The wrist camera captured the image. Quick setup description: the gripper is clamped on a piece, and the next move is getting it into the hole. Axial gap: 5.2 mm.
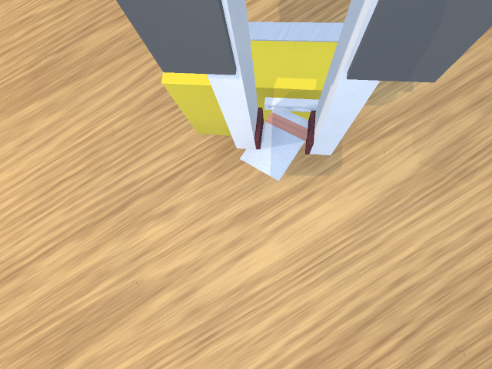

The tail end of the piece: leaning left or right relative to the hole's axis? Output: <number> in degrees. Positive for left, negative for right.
27.0

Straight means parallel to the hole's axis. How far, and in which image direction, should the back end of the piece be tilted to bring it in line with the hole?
27.0° to the right

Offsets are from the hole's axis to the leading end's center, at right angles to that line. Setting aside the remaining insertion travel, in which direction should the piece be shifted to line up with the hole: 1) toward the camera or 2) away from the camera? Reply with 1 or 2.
2

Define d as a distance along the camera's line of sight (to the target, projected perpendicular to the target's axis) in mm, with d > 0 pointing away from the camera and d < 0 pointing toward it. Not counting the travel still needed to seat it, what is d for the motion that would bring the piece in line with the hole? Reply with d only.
4

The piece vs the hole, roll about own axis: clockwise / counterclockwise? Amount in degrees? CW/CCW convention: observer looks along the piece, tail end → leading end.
8.5 degrees counterclockwise

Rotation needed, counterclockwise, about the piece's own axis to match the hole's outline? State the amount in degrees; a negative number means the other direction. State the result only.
-8.5

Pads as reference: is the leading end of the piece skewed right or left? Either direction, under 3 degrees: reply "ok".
right

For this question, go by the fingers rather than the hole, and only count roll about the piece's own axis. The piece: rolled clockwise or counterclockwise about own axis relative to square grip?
counterclockwise
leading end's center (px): (295, 114)
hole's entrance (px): (291, 108)
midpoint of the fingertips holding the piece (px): (283, 137)
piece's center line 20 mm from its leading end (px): (273, 147)
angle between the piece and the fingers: 90.3 degrees
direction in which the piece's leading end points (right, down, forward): [0.55, -0.83, 0.12]
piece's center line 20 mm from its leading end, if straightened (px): (292, 153)
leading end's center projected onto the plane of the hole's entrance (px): (296, 105)
